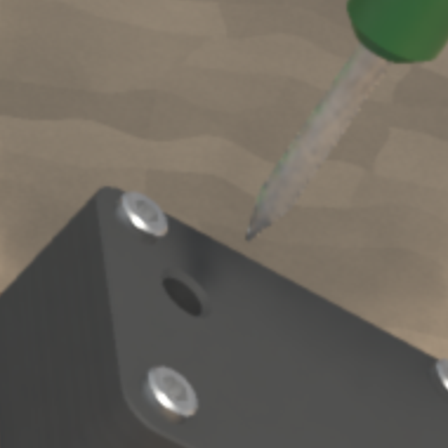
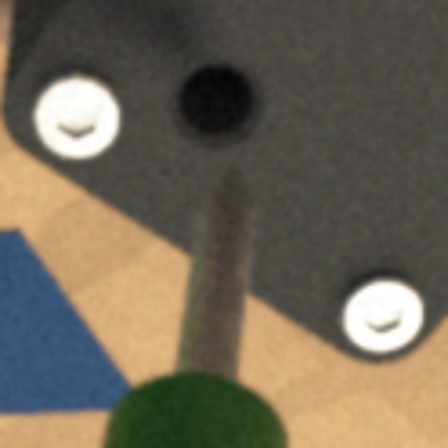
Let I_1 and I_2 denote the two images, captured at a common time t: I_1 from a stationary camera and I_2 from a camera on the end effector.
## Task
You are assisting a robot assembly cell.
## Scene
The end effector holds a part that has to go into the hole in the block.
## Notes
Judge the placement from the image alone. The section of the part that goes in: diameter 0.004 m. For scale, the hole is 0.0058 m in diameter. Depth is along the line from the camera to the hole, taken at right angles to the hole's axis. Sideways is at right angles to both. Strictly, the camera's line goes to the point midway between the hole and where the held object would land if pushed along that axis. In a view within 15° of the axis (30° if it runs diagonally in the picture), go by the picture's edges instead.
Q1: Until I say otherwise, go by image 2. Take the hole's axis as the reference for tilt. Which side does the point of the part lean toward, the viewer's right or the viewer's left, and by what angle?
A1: The viewer's right, 8.4°

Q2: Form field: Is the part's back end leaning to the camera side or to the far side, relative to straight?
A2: The back end leans 7.1° to the far side.

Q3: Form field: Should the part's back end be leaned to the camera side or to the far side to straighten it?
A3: The back end should be leaned 7.1° to the camera side.

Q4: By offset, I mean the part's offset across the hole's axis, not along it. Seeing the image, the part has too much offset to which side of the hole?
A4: The right

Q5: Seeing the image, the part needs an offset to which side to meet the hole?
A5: The left

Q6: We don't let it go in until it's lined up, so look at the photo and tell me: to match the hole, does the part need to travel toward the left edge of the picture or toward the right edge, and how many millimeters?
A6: Toward the left edge, 0.6 mm
